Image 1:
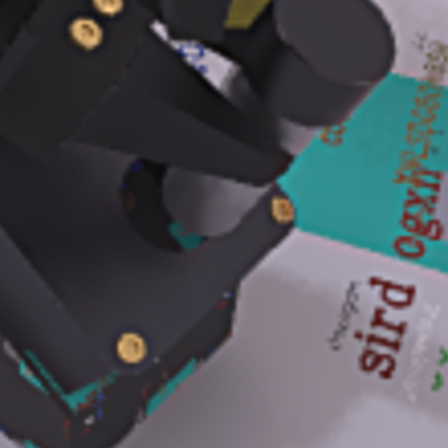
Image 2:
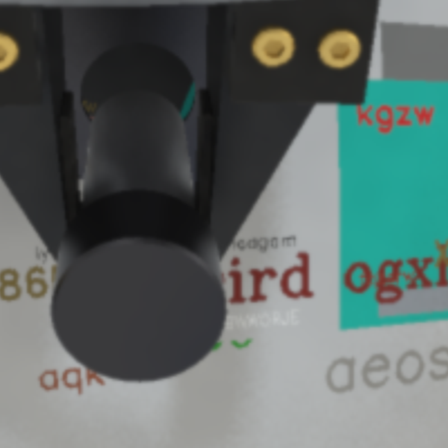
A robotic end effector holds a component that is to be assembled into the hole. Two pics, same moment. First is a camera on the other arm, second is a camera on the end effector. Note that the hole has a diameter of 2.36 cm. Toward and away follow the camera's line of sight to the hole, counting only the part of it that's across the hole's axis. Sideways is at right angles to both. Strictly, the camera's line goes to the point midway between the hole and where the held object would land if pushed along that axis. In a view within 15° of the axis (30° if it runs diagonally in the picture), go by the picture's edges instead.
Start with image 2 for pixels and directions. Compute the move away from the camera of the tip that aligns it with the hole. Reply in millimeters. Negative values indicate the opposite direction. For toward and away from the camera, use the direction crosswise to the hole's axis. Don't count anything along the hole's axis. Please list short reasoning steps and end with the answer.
Image 2: tip at (137, 132), hole at (137, 94)
Image 1: tip at (200, 198), hole at (168, 201)
Let g be the gap along the axis, d the offset away from image 2's camera, and s the offset to the right in image 2
s ≈ -0.2 mm
In image 2 it looks 7.5 mm out along the axis: 0.47 g + 0.88 d = 7.5
In image 1 it looks 4.0 mm across the axis (down is positive): 0.94 d - 0.35 s = 4.0
Solving: g = 8.1 mm, d = 4.2 mm
Answer: -4.2
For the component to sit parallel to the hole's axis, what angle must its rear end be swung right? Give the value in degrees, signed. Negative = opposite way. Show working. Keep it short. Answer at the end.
Tip at (137, 132)
50 mm back along its center line: (138, 262)
If it were straight, that would be at (140, 303)
The difference has a component of 1.3 px left
At about 6.75 px/mm, that's 1.3 / 6.75 = 0.2 mm
Its rear end leans asin(0.2 / 50) = 0° that way
Answer: 0
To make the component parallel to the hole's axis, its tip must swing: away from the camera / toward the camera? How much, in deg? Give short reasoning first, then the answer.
If it were straight, the component would be seen about 31° from end-on
It's seen about 22° from end-on
Its rear end leans 31 - 22 = 9° toward the camera, so its tip points away from the camera
Answer: 9° toward
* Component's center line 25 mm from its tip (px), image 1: (246, 141)
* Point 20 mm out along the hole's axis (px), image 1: (213, 165)
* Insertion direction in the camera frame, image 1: [-0.32, 0.36, 0.88]
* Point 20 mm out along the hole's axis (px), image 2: (138, 145)
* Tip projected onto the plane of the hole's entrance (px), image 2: (137, 111)
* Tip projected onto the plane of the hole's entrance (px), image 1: (182, 212)
